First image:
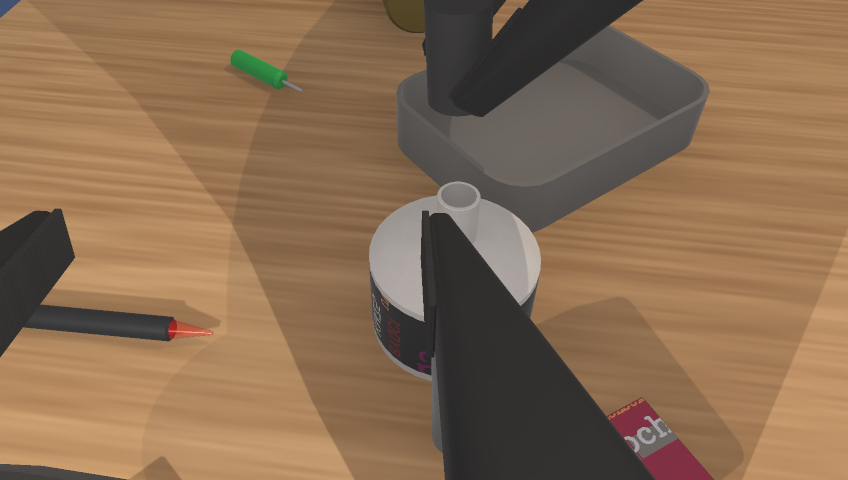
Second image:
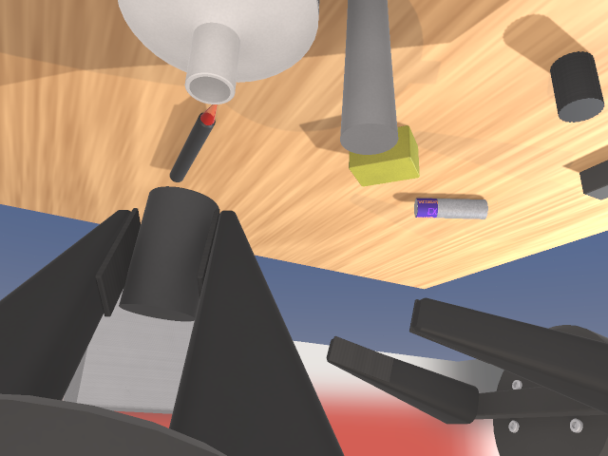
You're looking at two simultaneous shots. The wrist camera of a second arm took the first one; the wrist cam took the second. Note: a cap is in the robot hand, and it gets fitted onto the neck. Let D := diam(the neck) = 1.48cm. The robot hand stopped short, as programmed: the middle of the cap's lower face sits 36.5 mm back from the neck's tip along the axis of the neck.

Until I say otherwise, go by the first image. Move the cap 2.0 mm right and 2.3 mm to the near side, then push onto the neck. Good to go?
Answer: Not yet. Tilt the cap's back end 3° right and 4° to the near side, pivoting on its leading end. Then make that move, and push it straight on.
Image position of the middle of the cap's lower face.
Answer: [458, 100]
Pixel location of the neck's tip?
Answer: [458, 195]
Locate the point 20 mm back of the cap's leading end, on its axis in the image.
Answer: [458, 37]
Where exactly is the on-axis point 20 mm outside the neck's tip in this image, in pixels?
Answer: [462, 148]
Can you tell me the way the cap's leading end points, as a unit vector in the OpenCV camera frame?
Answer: [0.04, 0.75, 0.66]
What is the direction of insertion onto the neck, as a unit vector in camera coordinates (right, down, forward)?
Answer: [-0.01, 0.70, 0.72]
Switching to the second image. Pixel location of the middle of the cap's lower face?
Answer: [184, 201]
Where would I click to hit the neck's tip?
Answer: [210, 90]
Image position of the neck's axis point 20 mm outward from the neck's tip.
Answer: [202, 147]
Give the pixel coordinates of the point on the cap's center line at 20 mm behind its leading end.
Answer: [167, 271]
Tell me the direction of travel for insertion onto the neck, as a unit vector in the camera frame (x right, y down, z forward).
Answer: [0.04, -0.93, 0.38]
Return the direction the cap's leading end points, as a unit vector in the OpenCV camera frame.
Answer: [0.13, -0.93, 0.35]
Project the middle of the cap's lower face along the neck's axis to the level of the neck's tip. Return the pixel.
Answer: [200, 91]
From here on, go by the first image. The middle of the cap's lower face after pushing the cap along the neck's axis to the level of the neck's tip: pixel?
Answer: [453, 190]
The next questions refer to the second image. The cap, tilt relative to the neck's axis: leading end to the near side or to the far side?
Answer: Near side
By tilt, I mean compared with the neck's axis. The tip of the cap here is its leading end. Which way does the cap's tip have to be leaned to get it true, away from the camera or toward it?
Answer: Away
